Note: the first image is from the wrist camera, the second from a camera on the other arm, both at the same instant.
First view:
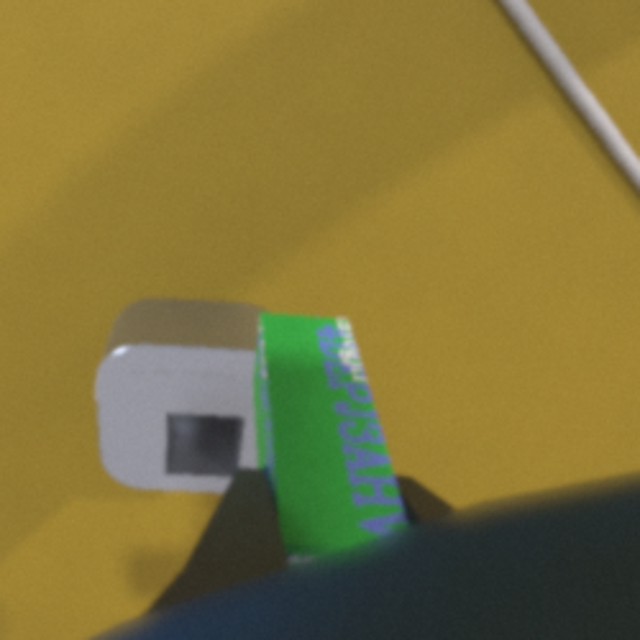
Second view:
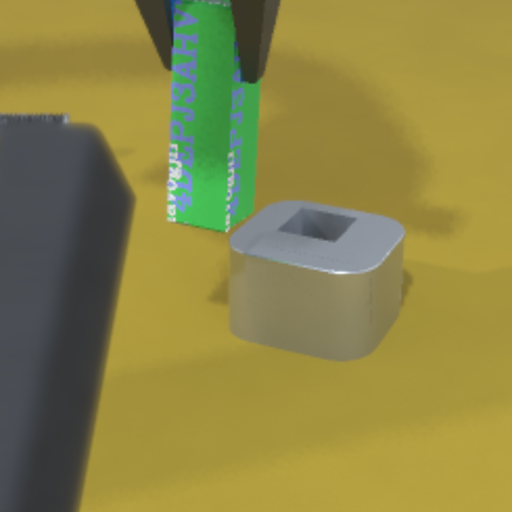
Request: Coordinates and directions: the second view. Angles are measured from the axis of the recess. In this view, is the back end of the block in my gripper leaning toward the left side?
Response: No

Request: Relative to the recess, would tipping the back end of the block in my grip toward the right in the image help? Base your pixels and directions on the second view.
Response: No

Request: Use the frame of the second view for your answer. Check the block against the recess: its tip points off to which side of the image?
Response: Left

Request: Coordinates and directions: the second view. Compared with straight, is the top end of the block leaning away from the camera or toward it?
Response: Away

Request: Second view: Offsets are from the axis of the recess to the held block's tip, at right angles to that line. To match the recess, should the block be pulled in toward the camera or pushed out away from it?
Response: Pushed out

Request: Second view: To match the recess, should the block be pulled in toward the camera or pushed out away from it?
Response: Pushed out

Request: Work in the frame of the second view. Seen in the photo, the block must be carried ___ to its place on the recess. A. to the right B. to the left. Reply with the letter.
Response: A

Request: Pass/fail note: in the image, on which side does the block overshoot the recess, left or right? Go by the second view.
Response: Left
